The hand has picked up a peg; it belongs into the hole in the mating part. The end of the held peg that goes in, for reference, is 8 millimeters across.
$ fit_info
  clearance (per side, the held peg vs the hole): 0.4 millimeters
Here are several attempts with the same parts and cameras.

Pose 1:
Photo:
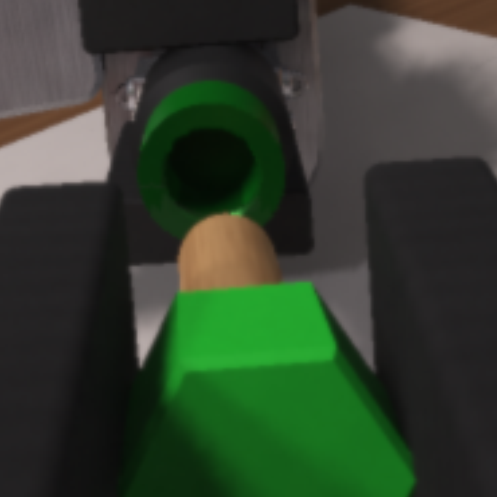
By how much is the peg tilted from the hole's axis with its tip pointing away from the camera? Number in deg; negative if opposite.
5
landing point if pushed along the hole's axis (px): (225, 208)
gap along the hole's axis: 13 mm

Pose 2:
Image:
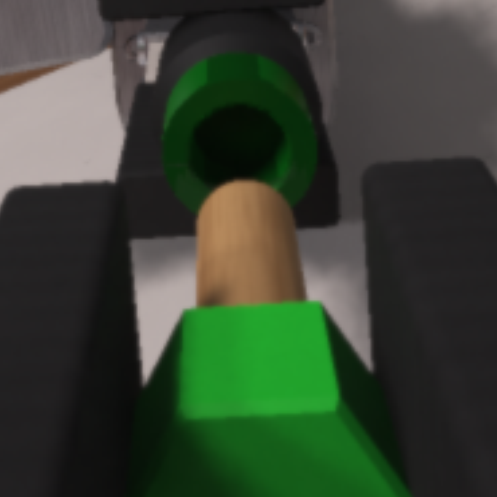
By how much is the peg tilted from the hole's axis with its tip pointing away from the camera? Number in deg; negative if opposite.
0
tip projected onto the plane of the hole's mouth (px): (243, 189)
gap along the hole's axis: 8 mm

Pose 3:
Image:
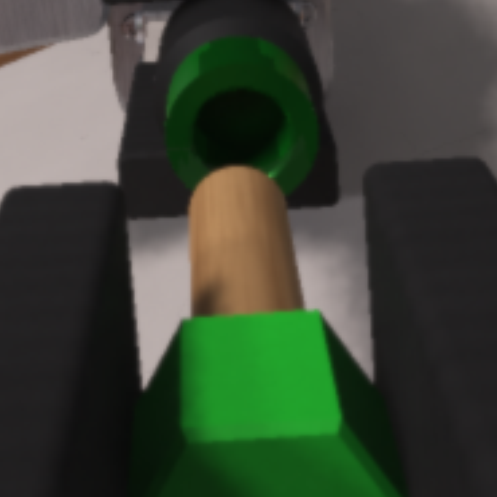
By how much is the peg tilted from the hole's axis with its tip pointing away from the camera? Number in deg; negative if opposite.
-2
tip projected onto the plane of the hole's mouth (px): (234, 166)
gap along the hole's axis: 9 mm

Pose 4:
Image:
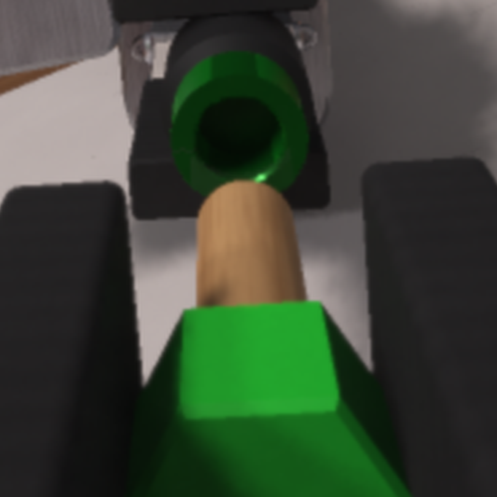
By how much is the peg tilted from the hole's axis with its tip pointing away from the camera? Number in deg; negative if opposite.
0
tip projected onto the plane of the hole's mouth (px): (239, 140)
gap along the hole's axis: 21 mm

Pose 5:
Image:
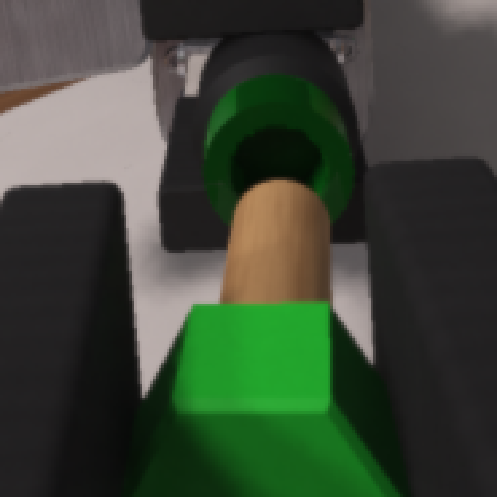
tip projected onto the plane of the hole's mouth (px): (277, 174)
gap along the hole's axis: 11 mm

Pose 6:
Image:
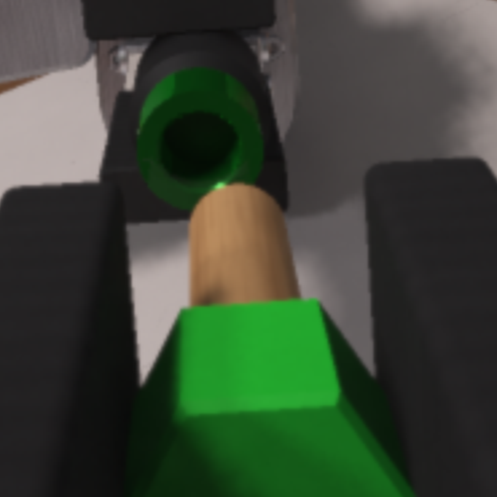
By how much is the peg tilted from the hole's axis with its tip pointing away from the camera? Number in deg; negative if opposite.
1
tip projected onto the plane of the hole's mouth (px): (227, 117)
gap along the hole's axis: 29 mm

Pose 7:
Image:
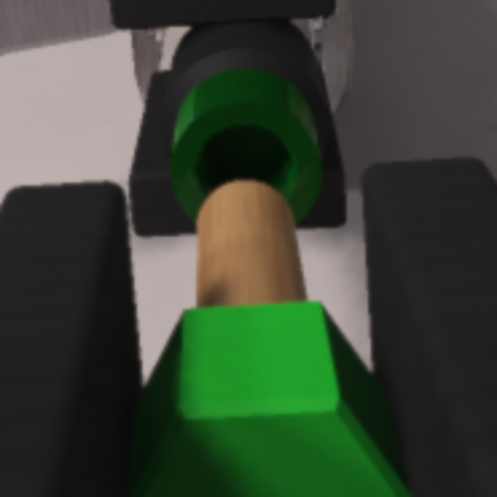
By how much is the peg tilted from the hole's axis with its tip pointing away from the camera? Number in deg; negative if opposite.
4
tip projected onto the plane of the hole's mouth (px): (245, 171)
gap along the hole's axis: 11 mm

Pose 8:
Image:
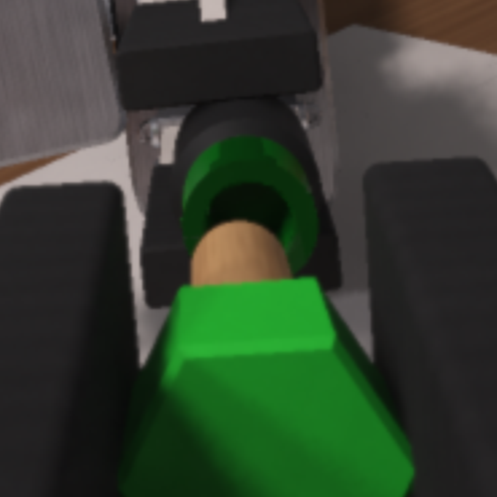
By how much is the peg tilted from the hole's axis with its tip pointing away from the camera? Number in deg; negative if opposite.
6
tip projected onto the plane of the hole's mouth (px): (233, 188)
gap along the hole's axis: 21 mm
